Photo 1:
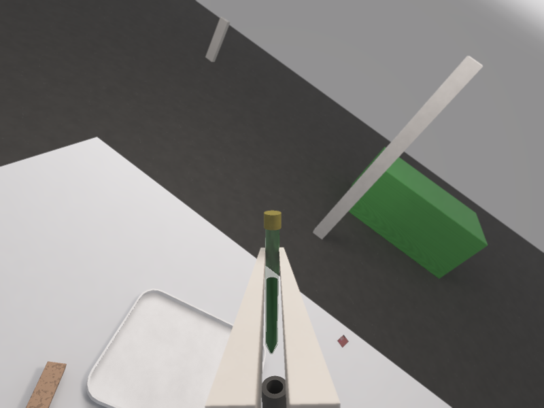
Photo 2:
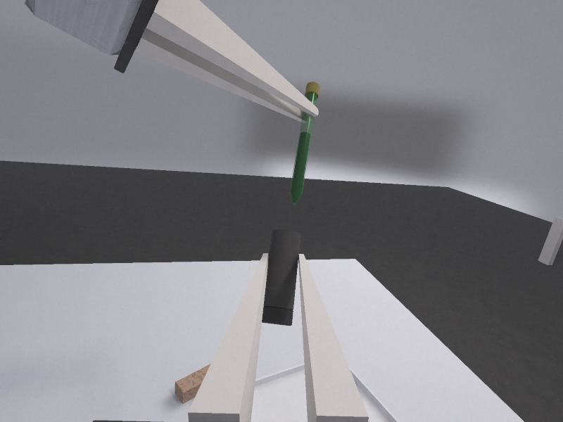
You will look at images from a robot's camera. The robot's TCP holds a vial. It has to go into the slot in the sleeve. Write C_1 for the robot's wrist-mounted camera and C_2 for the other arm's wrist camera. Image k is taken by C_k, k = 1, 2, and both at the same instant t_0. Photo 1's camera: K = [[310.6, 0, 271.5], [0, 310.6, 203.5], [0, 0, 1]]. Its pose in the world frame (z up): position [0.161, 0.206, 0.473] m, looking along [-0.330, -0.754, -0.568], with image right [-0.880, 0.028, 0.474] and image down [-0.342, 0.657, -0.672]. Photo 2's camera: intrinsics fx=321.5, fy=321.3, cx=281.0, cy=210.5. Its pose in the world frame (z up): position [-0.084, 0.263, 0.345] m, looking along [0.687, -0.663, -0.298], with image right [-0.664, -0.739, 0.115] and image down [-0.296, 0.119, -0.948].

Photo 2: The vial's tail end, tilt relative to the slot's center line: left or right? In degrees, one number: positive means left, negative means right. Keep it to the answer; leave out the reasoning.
-3
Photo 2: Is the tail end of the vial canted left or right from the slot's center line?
right
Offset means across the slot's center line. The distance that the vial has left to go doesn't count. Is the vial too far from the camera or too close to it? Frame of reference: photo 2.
Too far from the camera, by 4.7 mm.
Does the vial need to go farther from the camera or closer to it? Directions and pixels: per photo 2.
Closer to the camera, by 4.7 mm.
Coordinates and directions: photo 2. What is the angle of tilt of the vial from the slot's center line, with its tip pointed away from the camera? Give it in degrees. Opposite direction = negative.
0
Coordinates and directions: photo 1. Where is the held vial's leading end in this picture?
x=271, y=353
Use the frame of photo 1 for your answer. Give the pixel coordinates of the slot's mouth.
x=274, y=386
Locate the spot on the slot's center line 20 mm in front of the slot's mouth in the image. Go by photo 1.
x=274, y=362
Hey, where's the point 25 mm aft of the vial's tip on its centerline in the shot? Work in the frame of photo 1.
x=271, y=320
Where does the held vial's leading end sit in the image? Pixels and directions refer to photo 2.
x=294, y=203
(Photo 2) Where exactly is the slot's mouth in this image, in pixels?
x=286, y=233
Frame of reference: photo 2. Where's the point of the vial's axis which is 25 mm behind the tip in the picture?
x=299, y=170
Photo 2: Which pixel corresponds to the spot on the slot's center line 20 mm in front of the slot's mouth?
x=289, y=204
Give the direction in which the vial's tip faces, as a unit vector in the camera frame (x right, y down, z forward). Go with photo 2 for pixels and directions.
[-0.16, 0.92, -0.34]
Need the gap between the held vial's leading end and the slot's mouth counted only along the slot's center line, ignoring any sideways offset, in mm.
22.6 mm
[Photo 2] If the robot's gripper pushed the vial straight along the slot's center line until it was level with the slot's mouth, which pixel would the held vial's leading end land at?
x=290, y=236
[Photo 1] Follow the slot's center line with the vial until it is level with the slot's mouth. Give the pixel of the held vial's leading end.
x=272, y=380
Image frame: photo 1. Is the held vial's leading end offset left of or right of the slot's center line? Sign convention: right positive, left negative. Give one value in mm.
-1.7
